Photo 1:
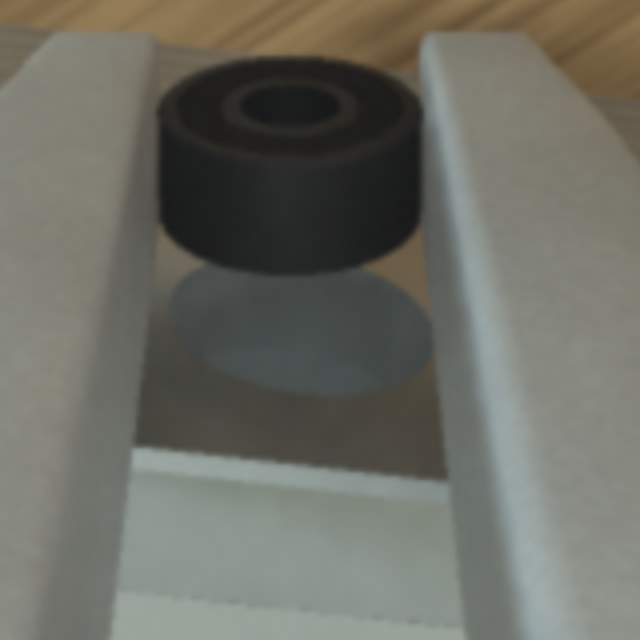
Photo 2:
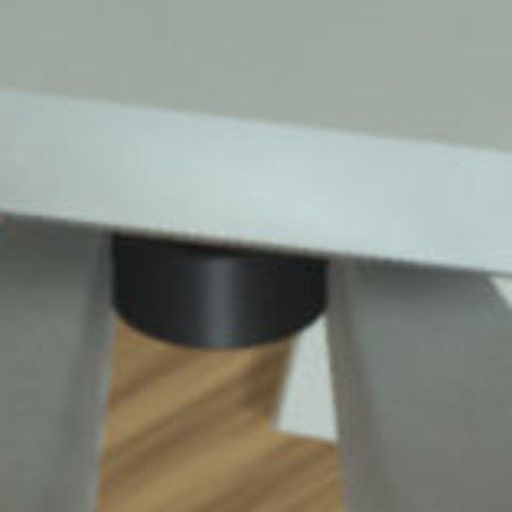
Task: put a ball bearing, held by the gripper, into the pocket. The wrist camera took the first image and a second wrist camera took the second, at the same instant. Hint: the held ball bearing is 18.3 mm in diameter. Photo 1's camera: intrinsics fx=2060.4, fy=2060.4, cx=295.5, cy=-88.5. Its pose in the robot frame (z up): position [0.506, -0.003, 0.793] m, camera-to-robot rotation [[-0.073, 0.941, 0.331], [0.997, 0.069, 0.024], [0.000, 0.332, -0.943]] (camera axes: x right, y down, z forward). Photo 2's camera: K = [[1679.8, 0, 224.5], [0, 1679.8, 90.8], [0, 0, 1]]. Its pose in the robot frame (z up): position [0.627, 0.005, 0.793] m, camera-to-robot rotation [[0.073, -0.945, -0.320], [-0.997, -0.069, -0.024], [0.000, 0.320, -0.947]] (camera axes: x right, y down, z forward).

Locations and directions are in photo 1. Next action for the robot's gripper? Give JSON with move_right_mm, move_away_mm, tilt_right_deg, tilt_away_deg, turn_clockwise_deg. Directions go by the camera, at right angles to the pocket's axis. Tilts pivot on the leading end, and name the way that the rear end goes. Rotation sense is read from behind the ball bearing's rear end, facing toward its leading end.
{"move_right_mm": 2.0, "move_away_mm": -3.3, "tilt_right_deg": 8, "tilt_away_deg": 0, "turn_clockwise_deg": 0}
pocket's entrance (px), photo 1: (302, 319)
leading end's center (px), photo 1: (290, 211)
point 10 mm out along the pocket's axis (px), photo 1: (322, 191)
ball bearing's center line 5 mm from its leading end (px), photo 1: (290, 146)
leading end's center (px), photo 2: (220, 213)
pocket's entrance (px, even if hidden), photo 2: (209, 155)
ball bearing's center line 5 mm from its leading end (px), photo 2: (220, 267)
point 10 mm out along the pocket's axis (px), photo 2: (193, 267)
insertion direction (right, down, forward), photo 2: [0.13, -0.94, -0.32]
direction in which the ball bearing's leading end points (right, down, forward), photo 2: [0.00, -0.95, -0.33]
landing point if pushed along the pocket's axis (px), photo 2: (230, 142)
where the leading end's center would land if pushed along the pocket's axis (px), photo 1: (278, 291)
